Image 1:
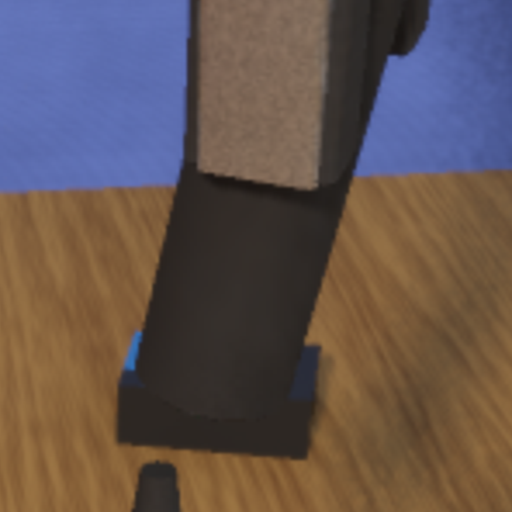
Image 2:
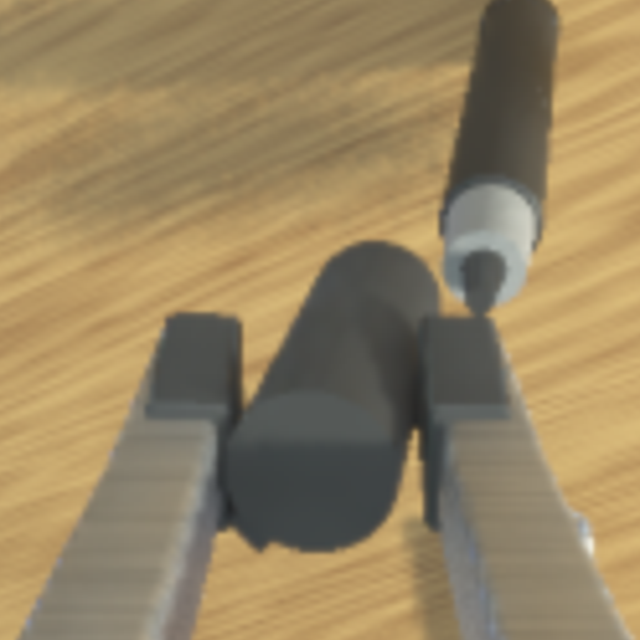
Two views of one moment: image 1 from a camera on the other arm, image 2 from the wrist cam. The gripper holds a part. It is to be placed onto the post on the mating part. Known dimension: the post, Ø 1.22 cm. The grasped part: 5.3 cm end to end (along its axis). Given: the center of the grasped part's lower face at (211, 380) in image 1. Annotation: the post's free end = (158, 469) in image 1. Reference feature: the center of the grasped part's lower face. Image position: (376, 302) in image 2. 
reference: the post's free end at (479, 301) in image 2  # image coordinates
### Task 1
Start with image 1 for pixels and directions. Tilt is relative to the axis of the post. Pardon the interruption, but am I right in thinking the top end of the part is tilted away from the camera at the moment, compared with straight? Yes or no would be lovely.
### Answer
No
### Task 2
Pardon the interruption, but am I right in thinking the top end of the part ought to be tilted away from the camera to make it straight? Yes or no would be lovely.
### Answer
Yes
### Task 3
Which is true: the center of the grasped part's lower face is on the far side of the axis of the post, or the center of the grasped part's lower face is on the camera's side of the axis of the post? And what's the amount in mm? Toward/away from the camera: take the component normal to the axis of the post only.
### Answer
Far side, 11.4 mm
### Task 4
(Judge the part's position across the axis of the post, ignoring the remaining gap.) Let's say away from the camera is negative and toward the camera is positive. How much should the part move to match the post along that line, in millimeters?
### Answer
+11.4 mm
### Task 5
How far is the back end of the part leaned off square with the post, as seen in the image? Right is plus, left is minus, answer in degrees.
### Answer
10°
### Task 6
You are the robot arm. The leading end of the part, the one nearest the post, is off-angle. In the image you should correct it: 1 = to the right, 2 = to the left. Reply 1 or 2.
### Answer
1
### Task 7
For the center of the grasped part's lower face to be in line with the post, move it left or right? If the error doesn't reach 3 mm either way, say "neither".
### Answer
Left
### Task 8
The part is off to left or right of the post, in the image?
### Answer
Right
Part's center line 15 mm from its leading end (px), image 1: (246, 248)
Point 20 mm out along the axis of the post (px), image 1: (167, 282)
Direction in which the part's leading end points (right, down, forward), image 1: [-0.14, 0.76, 0.63]
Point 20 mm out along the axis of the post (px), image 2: (467, 382)
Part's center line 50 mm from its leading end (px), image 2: (317, 459)
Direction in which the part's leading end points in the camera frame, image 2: [0.12, -0.35, 0.93]
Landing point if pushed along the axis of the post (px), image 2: (381, 286)
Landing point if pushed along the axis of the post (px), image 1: (209, 418)
